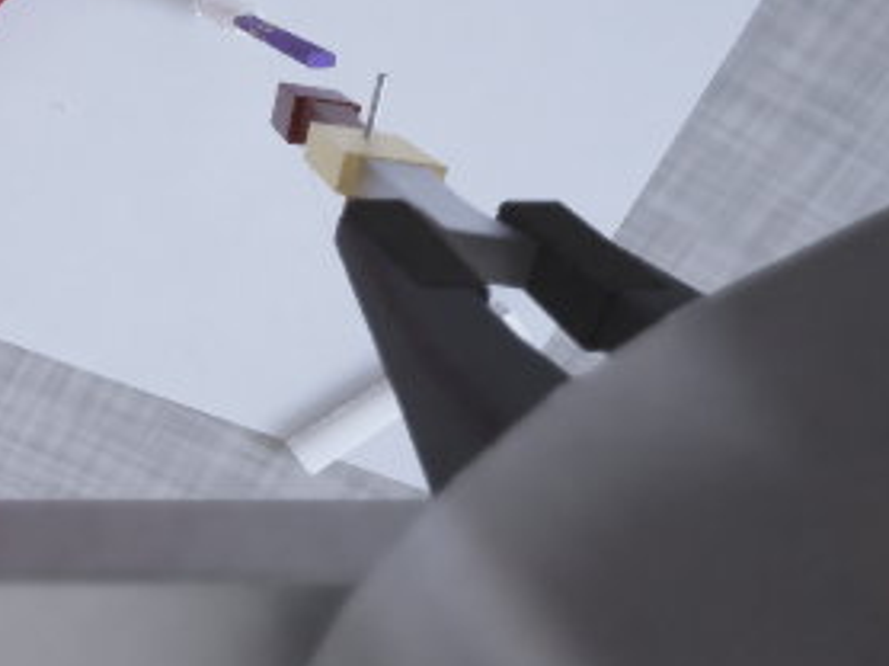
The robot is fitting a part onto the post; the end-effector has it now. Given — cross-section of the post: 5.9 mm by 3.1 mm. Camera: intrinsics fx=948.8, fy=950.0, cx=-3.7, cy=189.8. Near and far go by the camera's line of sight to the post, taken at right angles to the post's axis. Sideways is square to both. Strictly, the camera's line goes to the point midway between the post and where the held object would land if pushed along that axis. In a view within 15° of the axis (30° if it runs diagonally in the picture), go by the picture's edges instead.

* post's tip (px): (321, 60)
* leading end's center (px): (303, 107)
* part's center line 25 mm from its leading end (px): (332, 132)
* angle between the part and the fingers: 12°
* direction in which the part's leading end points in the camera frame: [0.11, -0.25, 0.96]
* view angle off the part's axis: 15°
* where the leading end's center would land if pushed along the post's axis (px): (296, 103)
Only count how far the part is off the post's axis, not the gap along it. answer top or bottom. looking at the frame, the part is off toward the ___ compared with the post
bottom
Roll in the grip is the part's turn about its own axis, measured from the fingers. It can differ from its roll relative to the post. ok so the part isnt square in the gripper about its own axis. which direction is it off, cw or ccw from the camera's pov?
cw
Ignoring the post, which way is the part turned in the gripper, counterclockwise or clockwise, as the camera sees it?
It's turned clockwise in the gripper.
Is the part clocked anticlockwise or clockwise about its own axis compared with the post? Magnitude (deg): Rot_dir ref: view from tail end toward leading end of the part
clockwise, 10°
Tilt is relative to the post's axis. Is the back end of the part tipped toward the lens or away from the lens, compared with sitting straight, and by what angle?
Toward the lens, 8°
